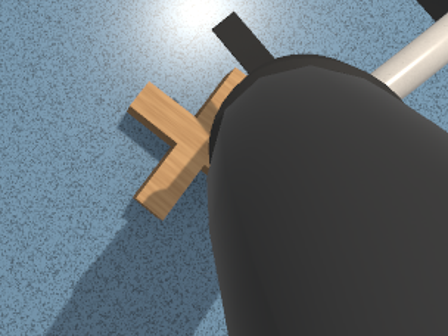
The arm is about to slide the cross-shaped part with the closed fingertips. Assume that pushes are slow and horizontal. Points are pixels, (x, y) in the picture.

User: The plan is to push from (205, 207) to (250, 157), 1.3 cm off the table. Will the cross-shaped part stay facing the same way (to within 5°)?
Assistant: No
